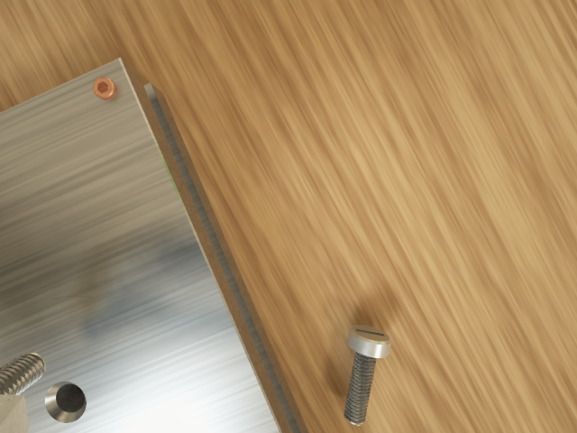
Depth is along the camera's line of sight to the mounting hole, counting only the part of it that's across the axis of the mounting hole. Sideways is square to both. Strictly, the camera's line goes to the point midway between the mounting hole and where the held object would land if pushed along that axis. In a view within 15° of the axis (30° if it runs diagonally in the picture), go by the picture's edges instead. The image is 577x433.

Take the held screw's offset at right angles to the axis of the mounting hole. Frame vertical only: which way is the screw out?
Toward the top

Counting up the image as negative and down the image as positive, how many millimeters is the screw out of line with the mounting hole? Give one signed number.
-10.4 mm

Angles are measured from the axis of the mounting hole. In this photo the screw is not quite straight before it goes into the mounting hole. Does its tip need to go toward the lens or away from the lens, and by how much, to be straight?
Toward the lens, 6°

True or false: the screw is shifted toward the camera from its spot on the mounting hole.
True

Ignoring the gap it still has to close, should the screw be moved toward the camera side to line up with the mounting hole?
No

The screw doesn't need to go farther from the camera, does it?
Yes, it does.
